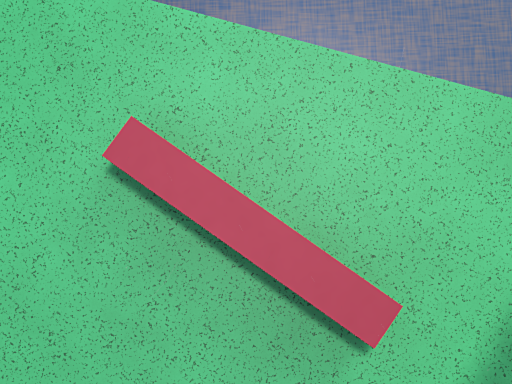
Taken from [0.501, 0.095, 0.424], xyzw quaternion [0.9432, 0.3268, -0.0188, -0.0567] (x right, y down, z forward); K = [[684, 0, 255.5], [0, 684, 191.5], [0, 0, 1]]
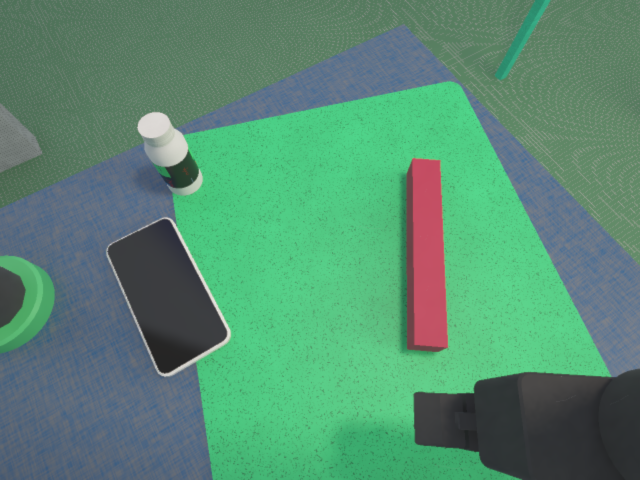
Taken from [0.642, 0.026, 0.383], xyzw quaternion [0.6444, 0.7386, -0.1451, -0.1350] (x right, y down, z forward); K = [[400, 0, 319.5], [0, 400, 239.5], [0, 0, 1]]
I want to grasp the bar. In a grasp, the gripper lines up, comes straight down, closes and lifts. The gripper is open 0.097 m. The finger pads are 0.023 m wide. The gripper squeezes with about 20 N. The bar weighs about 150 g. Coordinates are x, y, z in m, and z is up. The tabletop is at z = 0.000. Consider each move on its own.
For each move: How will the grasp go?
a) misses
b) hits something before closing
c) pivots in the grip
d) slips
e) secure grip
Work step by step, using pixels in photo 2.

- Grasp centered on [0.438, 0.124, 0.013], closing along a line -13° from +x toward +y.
Open fingertips: [423, 251] and [446, 173]
Their height above the table: 0.013 m
Way in: a finger hits the bar at [438, 249].
Answer: b

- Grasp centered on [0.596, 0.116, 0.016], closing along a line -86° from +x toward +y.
Open fingertips: [368, 363] and [478, 372]
Their height above the table: 0.016 m
Way in: clear.
Between the pads: nothing. They close 0.005 m to the side of it.
Answer: a

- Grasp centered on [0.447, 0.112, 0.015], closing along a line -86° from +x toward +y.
Open fingertips: [376, 213] and [471, 219]
Their height above the table: 0.015 m
Way in: clear.
The fingers overlap it by 0.016 m from their tips.
Width at the pads: 0.029 m
Once gripped, the pads press on it head-on.
Weight: about 150 g
Center of mass: [424, 249], 0.036 m horizontally from the middle of where it's gripped
The pads can hold that.
Answer: e

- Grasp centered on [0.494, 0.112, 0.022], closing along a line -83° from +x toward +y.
Open fingertips: [374, 256] and [474, 257]
Their height above the table: 0.022 m
Way in: clear.
The fingers overlap it by 0.009 m from their tips.
Width at the pads: 0.029 m
Once gripped, the pads press on it head-on.
Weight: about 150 g
Center of mass: [424, 249], 0.011 m horizontally from the middle of where it's gripped
The pads can hold that.
Answer: e

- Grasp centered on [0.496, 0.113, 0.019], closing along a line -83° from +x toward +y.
Open fingertips: [374, 259] and [474, 261]
Their height above the table: 0.019 m
Way in: clear.
The fingers overlap it by 0.012 m from their tips.
Width at the pads: 0.029 m
Once gripped, the pads press on it head-on.
Weight: about 150 g
Center of mass: [424, 249], 0.013 m horizontally from the middle of where it's gripped
The pads can hold that.
Answer: e

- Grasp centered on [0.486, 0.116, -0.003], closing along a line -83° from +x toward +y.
Open fingertips: [375, 258] and [469, 258]
Their height above the table: -0.003 m
Way in: a finger hits the table at [472, 268].
Answer: b

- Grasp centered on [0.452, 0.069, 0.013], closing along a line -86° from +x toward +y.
Open fingertips: [334, 214] and [428, 219]
Their height above the table: 0.013 m
Way in: a finger hits the bar at [433, 201].
Answer: b
